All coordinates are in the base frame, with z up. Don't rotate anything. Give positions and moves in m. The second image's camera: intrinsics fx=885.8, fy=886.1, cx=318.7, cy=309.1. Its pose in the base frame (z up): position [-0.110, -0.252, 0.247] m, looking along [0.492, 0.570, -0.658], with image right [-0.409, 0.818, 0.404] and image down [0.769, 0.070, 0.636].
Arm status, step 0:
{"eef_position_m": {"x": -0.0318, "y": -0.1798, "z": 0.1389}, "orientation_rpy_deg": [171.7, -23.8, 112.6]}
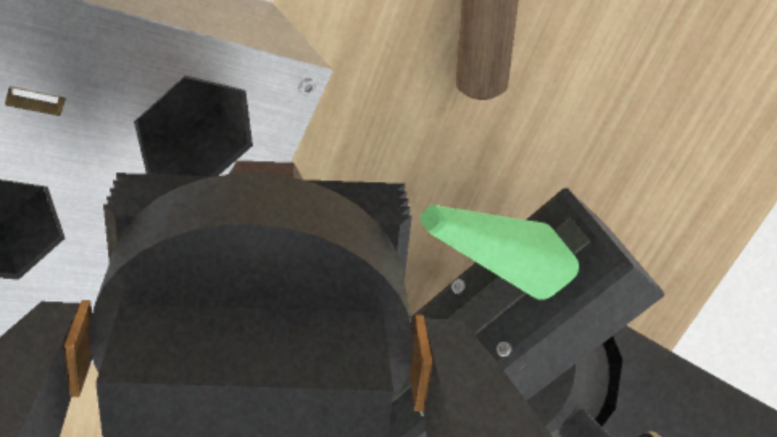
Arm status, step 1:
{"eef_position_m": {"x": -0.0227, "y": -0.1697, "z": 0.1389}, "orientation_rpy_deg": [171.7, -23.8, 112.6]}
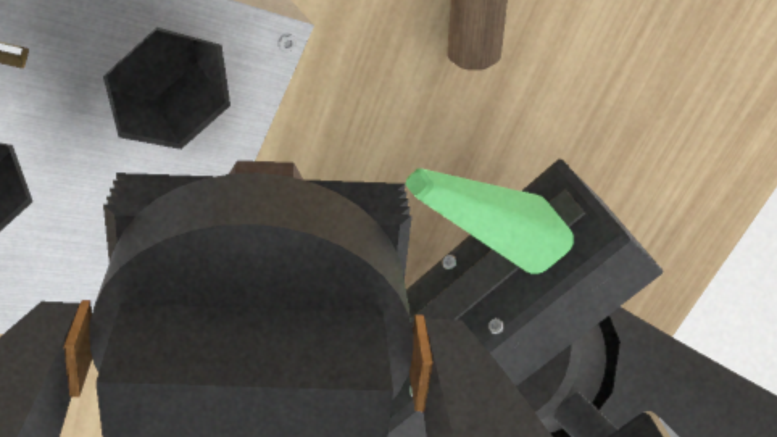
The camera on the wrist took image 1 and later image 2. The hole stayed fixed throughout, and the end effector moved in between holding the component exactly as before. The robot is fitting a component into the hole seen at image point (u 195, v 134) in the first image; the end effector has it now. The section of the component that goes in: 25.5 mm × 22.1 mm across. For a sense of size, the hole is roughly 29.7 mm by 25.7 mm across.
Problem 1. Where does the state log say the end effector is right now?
{"x": -0.0227, "y": -0.1697, "z": 0.1389}

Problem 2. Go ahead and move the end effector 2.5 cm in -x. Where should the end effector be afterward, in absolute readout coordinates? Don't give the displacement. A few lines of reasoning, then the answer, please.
Now at {"x": -0.0227, "y": -0.1697, "z": 0.1389}
Move by {"x": -0.0250, "y": 0.0000, "z": 0.0000}
x: -0.0227 - 0.0250 = -0.0477
y: -0.1697 + 0.0000 = -0.1697
z: 0.1389 + 0.0000 = 0.1389
=> {"x": -0.0477, "y": -0.1697, "z": 0.1389}

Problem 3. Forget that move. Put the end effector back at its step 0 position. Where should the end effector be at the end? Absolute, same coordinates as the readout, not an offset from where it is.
{"x": -0.0318, "y": -0.1798, "z": 0.1389}
